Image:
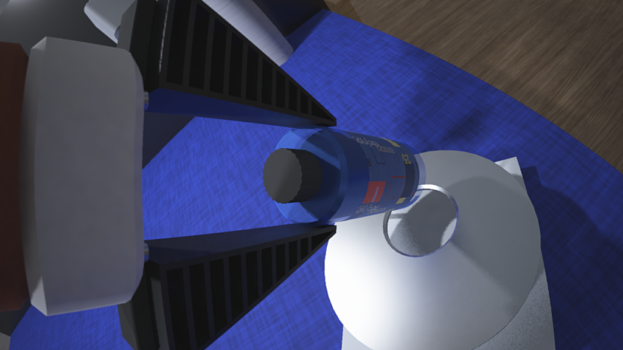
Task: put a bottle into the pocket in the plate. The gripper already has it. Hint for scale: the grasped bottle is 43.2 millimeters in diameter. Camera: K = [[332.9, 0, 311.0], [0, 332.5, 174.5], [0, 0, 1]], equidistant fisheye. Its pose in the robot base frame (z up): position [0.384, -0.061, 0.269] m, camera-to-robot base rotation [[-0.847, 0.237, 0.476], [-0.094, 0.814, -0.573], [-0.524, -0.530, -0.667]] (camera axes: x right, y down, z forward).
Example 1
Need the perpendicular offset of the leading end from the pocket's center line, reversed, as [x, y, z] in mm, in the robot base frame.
[-3.9, 13.4, 0.0]

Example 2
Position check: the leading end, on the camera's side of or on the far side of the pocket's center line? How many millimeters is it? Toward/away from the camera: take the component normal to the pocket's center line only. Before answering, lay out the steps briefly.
Leading end at (395, 175), pocket at (419, 219)
Gap along the axis ≈ 39.1 mm
Pushed straight in, it lands at (413, 204)
Its miss has a component of 16.3 px away from the camera
Scale that way ≈ 1.18 px/mm
Offset = 16.3 / 1.18 = 13.8 mm
=> Far side, 13.8 mm

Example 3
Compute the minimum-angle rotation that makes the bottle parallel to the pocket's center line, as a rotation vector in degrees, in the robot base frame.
[30, -10, 0]

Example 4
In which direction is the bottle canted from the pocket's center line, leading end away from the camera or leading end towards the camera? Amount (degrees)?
Away, 25 degrees

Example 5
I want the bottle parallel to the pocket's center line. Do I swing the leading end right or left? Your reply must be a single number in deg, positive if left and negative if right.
+21

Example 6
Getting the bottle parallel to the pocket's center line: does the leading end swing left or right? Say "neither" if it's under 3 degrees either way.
Left

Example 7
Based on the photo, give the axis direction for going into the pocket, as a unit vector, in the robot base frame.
[0.00, 0.00, -1.00]

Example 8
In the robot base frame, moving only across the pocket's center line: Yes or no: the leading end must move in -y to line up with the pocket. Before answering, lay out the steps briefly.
Move right ≈ -1.9 mm, along [-0.92, -0.40, 0.00]
Move away from the camera ≈ -13.8 mm, along [0.40, -0.92, 0.00]
y: -1.9 × -0.4 + -13.8 × -0.92 = 13.5 mm
=> No

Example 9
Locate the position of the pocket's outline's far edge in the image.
(404, 193)

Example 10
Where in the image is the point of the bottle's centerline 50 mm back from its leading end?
(353, 175)

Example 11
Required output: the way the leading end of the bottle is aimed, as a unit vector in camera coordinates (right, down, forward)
[0.64, 0.00, 0.77]
